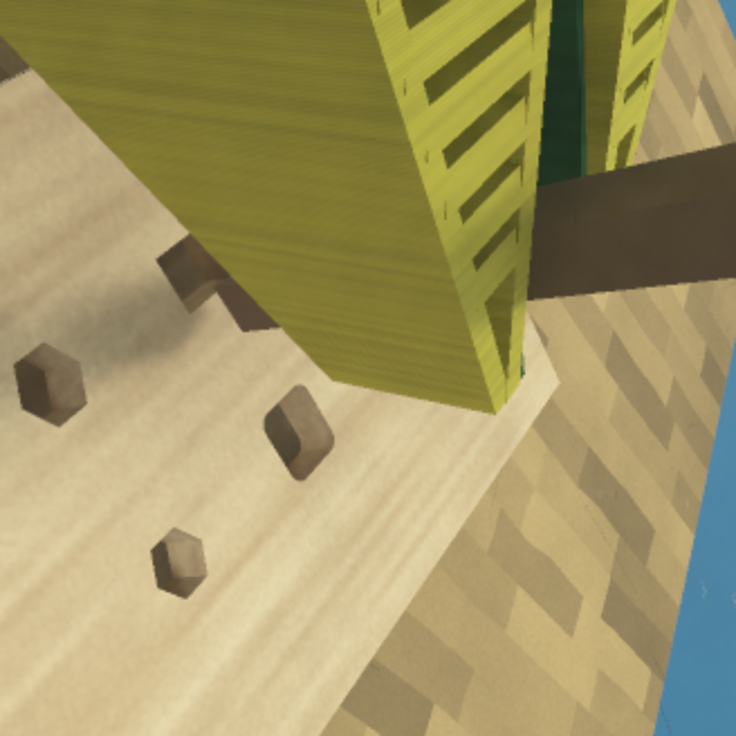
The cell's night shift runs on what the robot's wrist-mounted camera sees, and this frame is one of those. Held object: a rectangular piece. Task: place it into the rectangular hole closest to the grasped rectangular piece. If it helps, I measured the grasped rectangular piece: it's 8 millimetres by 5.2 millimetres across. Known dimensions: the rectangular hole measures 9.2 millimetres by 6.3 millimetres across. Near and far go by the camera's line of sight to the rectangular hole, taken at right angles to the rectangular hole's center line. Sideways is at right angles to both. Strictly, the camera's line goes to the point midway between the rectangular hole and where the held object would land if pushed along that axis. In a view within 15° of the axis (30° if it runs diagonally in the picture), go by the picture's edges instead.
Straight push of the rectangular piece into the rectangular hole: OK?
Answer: No. Swing the rectangular piece's back end 2° toward the top of the picture and 18° away from the viewer, pivoting on its tip. Shift the rectangular piece 4 mm toward the top of the picture and 1 mm toward the viewer. Then slide it straight in.

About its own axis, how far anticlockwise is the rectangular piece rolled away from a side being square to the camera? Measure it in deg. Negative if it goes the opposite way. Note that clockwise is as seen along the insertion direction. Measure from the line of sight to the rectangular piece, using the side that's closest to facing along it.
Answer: 23
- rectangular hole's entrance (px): [199, 266]
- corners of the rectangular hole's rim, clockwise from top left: [155, 259], [208, 218], [240, 272], [189, 314]
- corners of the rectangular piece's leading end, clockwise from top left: [217, 289], [269, 253], [291, 289], [241, 326]
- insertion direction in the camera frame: [-0.84, 0.07, 0.54]
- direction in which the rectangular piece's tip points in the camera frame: [-0.65, -0.08, 0.75]

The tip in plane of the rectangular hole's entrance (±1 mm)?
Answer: no
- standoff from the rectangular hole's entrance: 5 mm
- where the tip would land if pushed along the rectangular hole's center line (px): [219, 299]
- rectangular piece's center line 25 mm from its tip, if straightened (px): [449, 237]
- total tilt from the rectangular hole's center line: 18°
